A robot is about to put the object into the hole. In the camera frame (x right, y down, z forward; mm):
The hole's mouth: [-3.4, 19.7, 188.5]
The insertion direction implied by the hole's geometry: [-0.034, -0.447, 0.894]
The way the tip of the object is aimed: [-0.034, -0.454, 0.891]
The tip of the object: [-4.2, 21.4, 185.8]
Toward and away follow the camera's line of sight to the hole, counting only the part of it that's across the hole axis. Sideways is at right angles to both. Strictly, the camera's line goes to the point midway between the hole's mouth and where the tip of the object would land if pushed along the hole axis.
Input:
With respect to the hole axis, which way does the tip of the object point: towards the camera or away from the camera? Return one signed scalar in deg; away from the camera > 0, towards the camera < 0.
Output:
0

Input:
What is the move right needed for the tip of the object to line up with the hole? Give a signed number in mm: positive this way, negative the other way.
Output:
+0.9

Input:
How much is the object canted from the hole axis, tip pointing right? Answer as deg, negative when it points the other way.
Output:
0
